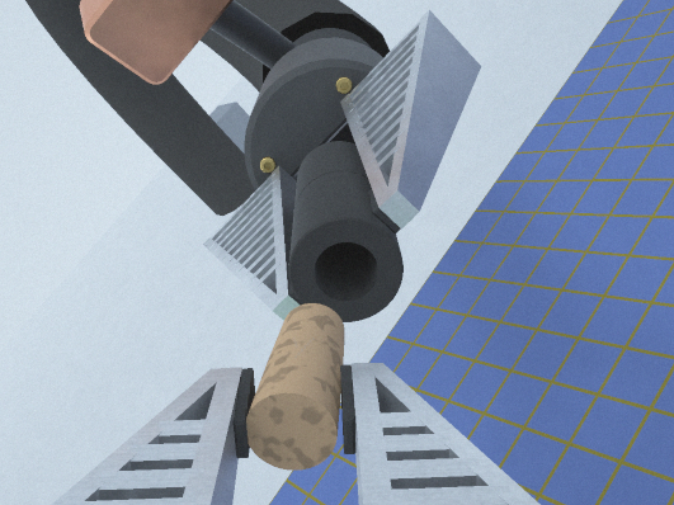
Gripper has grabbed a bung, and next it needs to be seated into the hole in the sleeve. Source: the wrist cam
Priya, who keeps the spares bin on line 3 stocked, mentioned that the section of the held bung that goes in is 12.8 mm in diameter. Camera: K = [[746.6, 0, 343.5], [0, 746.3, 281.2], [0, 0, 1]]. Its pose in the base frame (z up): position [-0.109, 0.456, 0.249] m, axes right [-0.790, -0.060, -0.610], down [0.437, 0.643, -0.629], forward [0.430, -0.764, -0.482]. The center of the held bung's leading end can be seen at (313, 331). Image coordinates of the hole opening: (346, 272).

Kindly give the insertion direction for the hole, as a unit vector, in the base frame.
[0.23, -0.96, -0.16]
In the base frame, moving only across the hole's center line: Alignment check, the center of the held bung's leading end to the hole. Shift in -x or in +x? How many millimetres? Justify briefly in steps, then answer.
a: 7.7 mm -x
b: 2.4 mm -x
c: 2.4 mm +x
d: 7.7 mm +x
Move right ≈ 6.6 mm, along [-0.80, -0.10, -0.60]
Move away from the camera ≈ -4.3 mm, along [0.56, 0.27, -0.79]
x: 6.6 × -0.8 + -4.3 × 0.56 = -7.7 mm
Answer: a
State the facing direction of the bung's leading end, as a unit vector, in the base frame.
[0.16, -0.96, -0.22]
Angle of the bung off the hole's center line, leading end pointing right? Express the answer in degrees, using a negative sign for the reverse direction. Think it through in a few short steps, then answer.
Leading end at (313, 331)
30 mm back along its center line: (292, 427)
If it were straight, that would be at (312, 428)
The difference has a component of 20.3 px left
At about 6.81 px/mm, that's 20.3 / 6.81 = 3.0 mm
Its rear end leans asin(3.0 / 30) = 6° that way, so its leading end points right
Answer: 6
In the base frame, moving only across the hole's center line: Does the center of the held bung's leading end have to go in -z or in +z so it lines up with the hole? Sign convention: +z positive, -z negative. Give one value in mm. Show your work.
Move right ≈ 6.6 mm, along [-0.80, -0.10, -0.60]
Move away from the camera ≈ -4.3 mm, along [0.56, 0.27, -0.79]
z: 6.6 × -0.6 + -4.3 × -0.79 = -0.6 mm
Answer: -0.6
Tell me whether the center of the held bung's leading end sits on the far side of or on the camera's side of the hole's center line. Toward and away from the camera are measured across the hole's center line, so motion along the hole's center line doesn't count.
Far side
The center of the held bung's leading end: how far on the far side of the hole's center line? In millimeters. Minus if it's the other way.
4.3
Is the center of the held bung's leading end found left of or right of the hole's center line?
Left
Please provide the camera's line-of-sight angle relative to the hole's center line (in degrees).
24 deg
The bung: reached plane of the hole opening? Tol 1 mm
No
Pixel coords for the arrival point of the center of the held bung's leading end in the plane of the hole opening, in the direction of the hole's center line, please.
(314, 292)
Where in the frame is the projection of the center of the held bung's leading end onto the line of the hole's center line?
(349, 309)
